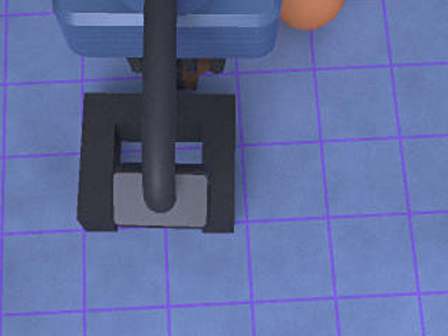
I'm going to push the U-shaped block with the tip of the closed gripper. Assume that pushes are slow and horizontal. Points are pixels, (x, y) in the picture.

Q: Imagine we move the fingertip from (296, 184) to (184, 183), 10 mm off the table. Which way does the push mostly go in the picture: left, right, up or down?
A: left

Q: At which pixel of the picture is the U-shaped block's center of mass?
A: (160, 152)

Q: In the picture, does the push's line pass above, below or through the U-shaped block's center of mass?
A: Below it

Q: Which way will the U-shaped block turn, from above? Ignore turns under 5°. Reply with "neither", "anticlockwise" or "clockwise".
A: clockwise
